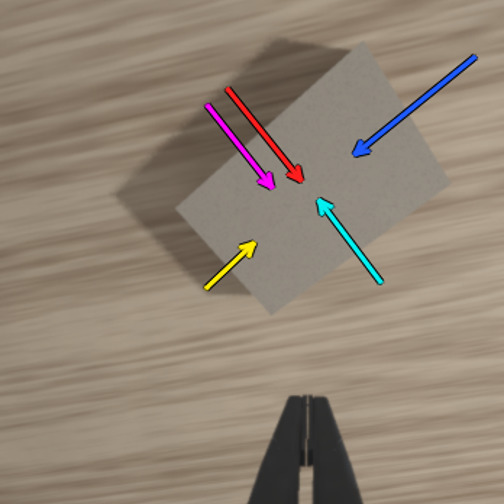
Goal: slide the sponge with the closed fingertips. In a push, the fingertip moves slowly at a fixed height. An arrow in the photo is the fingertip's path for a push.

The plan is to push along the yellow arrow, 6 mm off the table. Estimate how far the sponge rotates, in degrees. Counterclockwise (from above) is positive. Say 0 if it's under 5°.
0
